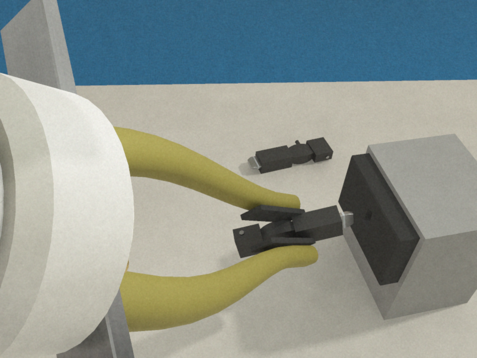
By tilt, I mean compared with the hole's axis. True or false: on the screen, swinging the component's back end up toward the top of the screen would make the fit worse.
False
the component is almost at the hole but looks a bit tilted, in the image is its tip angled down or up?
its tip is angled up.
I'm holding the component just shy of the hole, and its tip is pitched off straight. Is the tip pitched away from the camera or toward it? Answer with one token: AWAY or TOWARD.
TOWARD
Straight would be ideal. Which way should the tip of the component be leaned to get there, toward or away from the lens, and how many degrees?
Away from the lens, 15°
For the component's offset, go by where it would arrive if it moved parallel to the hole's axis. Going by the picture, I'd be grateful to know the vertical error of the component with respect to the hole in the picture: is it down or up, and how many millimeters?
Up, 1.4 mm
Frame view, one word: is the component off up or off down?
up
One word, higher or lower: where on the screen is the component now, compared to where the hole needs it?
higher
